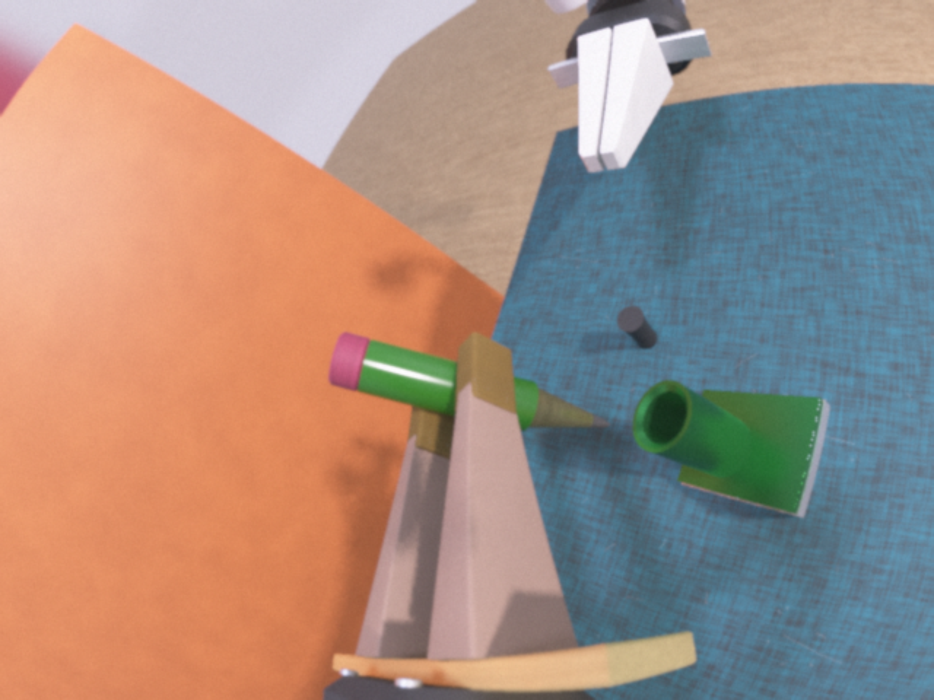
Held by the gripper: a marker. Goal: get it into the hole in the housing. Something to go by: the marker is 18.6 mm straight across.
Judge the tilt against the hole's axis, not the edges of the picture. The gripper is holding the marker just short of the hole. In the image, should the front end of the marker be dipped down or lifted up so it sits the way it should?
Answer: down
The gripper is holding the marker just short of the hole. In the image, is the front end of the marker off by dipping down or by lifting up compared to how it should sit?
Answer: up
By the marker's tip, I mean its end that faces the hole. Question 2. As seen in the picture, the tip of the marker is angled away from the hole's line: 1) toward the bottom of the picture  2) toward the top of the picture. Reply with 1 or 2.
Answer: 2
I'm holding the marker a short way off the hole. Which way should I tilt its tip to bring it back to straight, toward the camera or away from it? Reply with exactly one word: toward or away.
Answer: away
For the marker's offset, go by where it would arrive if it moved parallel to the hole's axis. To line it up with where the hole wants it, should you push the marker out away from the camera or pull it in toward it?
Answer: Pull in
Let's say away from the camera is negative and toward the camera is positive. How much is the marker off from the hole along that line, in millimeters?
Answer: -22.3 mm
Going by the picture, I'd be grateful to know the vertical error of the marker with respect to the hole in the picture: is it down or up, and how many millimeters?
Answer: Down, 10.8 mm
